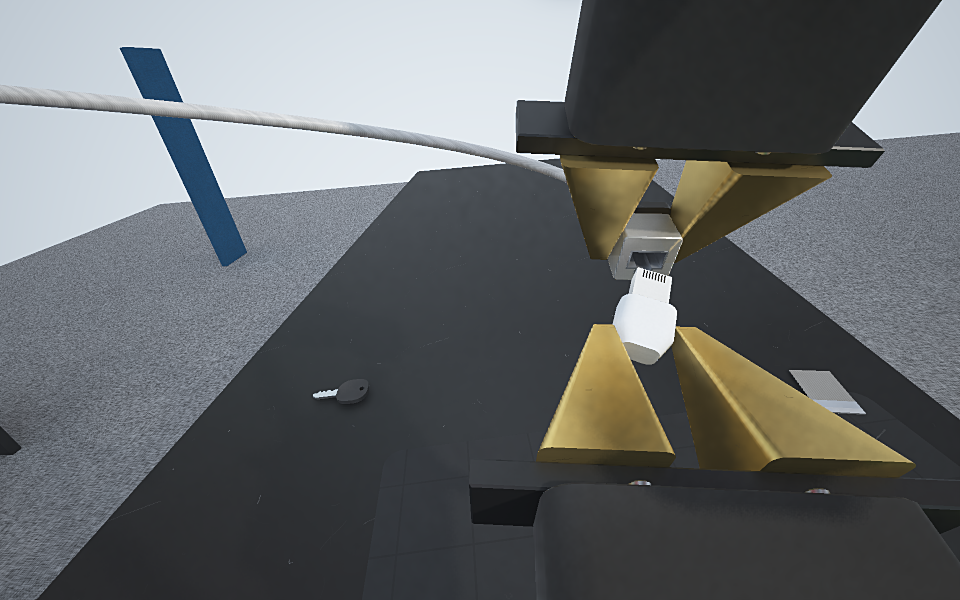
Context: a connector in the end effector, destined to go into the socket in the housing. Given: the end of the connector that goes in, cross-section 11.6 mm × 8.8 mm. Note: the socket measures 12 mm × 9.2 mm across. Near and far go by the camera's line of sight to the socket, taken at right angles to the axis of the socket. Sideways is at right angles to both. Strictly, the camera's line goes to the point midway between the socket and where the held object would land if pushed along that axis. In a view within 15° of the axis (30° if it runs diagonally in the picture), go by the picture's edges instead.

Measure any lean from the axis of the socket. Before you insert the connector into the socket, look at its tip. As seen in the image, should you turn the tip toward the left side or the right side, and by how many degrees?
The left side, 21 degrees

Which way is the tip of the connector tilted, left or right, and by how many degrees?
Right, 21 degrees

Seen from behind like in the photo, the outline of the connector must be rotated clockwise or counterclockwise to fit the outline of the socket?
counterclockwise

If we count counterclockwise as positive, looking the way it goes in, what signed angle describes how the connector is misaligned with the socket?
-4°

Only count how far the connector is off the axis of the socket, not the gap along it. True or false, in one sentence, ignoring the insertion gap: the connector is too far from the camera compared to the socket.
True, it is too far from the camera.

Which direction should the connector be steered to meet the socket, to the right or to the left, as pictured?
It should be steered to the right.

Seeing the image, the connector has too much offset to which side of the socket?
The left
